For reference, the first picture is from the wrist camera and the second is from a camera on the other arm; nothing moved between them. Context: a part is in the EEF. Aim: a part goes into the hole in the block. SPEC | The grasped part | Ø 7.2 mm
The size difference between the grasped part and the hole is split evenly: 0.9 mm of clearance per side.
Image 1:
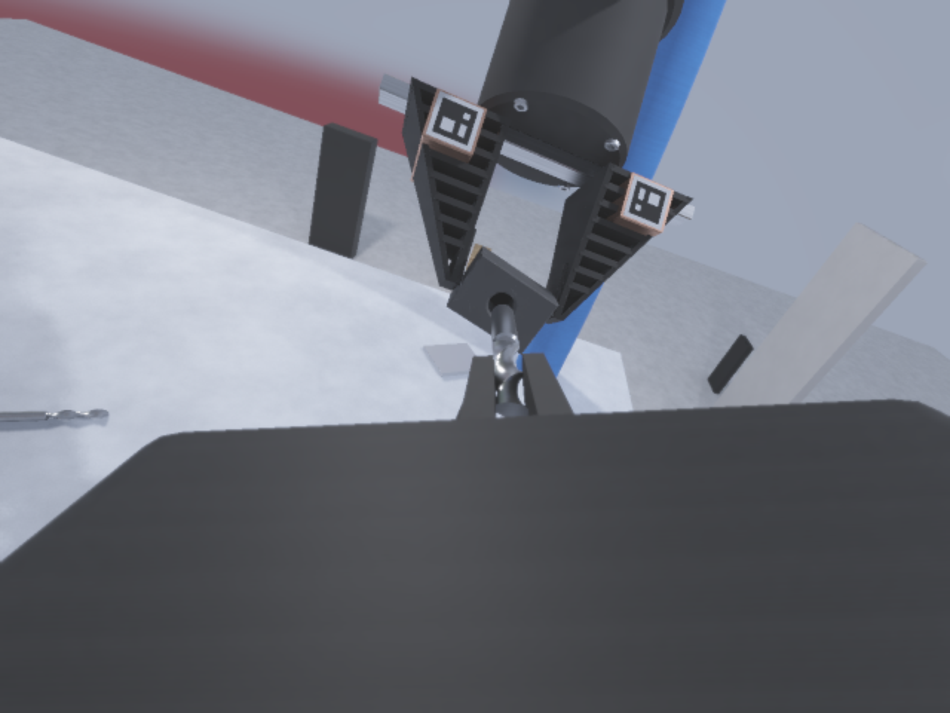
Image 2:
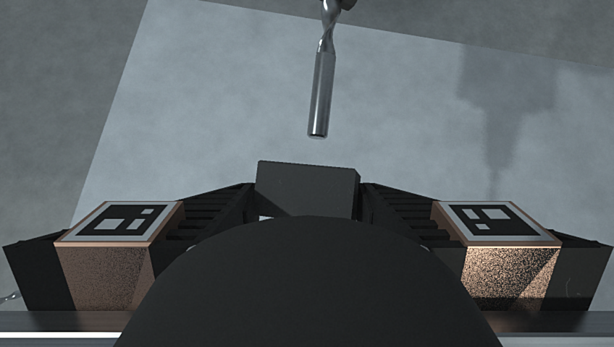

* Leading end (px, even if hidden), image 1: (502, 314)
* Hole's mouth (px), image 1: (501, 306)
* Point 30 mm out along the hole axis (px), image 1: (504, 334)
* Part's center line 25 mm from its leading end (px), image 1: (504, 340)
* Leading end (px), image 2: (316, 138)
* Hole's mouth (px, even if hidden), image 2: (313, 167)
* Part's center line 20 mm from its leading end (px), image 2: (323, 81)
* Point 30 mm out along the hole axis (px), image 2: (323, 82)
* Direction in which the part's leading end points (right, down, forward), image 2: [-0.11, 0.99, -0.07]
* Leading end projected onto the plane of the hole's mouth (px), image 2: (313, 167)
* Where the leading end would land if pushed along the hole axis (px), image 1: (501, 306)
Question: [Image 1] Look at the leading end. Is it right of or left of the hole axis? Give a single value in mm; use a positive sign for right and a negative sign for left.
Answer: 0.0
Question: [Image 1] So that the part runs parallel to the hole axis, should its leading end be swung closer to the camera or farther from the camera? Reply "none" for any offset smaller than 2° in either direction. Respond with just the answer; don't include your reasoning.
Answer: none
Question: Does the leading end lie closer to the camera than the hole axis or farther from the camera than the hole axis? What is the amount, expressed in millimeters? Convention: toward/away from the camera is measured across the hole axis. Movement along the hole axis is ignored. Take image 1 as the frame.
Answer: 0.0 mm
